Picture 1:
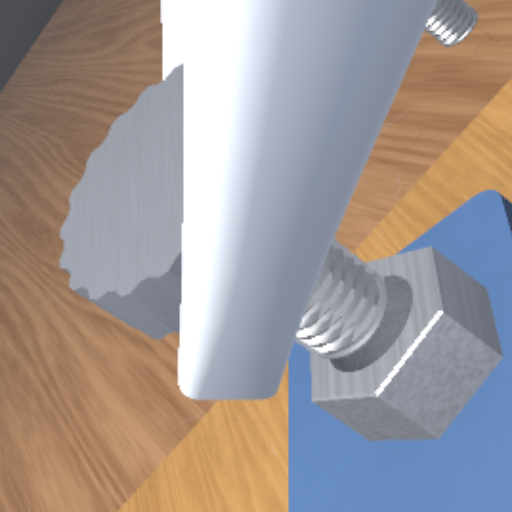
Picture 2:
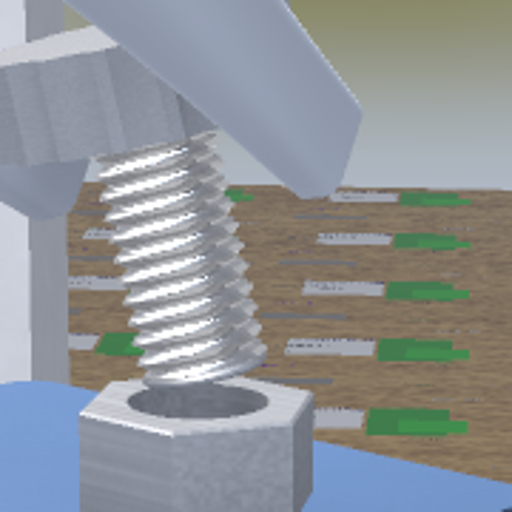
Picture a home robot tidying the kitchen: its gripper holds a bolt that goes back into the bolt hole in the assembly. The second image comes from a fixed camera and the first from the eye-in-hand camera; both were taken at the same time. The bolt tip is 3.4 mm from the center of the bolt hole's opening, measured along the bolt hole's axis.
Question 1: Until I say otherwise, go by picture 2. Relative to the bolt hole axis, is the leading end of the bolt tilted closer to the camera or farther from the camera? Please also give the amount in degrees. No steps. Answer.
2° closer
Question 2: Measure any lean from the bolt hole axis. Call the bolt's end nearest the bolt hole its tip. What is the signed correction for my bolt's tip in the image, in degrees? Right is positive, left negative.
-12°
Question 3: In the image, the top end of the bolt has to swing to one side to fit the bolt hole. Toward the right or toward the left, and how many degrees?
Toward the right, 12°
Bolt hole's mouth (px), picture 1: [369, 323]
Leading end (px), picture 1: [347, 314]
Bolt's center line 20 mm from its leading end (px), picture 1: [261, 251]
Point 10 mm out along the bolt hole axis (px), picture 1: [321, 288]
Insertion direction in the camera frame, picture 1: [0.80, 0.55, 0.26]
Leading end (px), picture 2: [205, 372]
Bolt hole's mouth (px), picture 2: [198, 401]
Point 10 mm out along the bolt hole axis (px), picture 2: [197, 320]
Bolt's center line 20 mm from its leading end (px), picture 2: [169, 212]
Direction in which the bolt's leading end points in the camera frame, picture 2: [0.20, 0.95, 0.23]
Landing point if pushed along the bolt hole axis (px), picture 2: [205, 399]
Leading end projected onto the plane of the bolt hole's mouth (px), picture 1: [363, 326]
